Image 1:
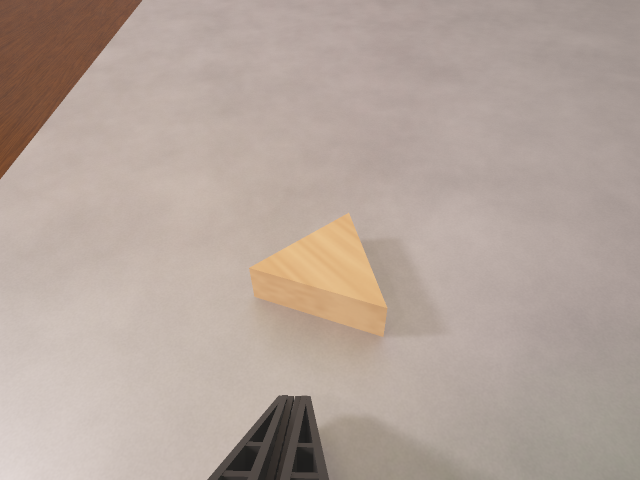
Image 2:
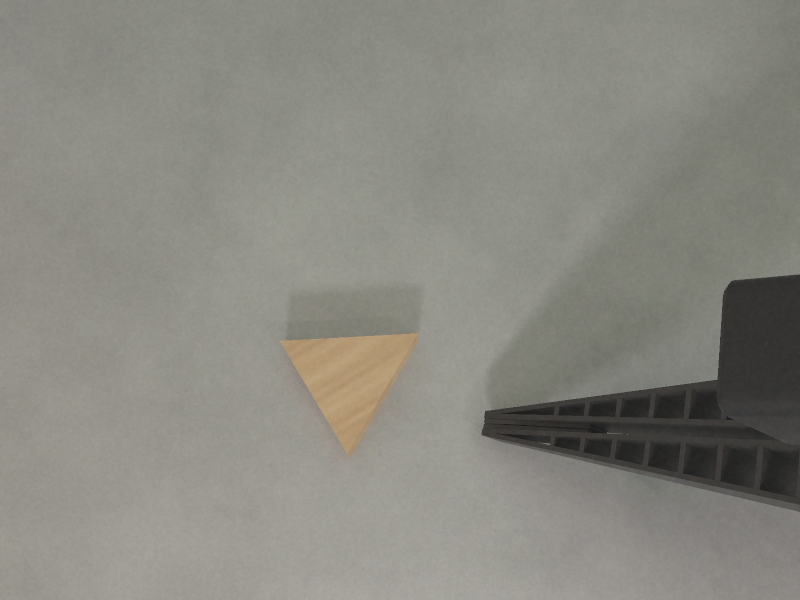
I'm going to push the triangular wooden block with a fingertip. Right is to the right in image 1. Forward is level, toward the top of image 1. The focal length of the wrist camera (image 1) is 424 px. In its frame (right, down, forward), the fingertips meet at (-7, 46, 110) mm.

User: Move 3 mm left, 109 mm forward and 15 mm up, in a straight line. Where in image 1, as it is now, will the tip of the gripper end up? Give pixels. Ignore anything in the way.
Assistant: (297, 151)

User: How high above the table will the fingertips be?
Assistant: 22 mm

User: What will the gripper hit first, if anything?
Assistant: The triangular wooden block
